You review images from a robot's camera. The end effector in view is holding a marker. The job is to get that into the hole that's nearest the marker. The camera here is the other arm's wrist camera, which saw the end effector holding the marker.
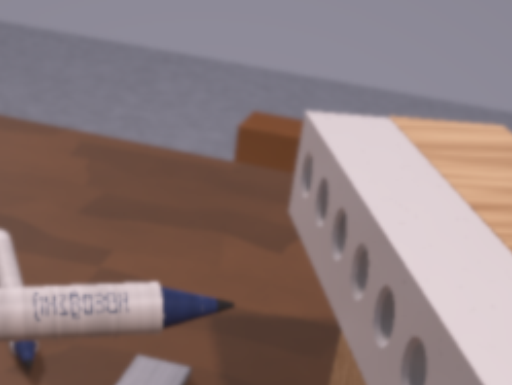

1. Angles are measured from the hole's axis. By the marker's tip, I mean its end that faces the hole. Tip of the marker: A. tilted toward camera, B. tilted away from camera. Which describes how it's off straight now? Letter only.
B
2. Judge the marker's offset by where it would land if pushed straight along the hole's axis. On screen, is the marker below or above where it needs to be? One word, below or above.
above
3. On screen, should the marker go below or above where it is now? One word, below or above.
below
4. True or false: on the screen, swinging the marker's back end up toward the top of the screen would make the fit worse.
False
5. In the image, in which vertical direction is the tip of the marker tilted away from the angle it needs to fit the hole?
Up
